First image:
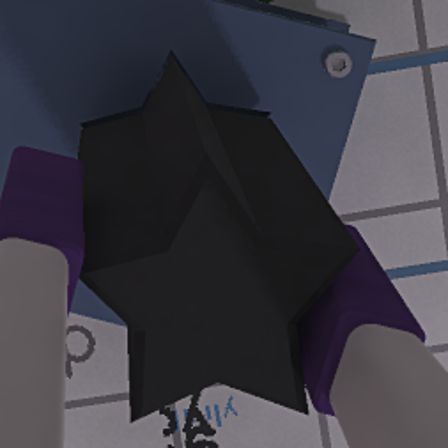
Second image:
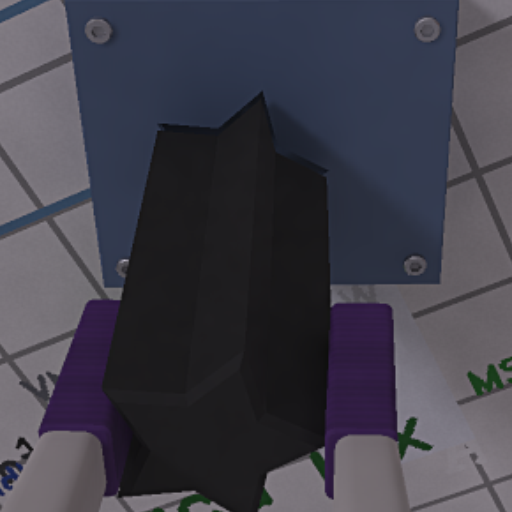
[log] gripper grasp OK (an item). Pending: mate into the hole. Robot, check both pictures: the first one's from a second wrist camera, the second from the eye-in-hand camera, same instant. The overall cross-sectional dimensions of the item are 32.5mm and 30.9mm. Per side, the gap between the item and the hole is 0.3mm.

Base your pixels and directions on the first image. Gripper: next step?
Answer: It's lined up and straight, so slide it straight in.
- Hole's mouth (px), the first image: (176, 148)
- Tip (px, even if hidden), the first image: (176, 152)
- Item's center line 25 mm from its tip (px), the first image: (185, 188)
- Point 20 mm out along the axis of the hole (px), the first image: (183, 176)
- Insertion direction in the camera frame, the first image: [0.05, -0.17, 0.98]
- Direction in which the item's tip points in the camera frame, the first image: [0.05, -0.17, 0.98]
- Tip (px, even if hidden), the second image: (236, 175)
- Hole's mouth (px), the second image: (236, 171)
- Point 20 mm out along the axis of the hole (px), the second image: (231, 227)
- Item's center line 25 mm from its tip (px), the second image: (229, 246)
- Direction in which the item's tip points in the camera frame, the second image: [-0.03, -0.58, 0.81]
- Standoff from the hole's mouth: 1.8 mm
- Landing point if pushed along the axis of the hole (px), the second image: (236, 170)
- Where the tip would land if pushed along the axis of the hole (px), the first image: (176, 149)
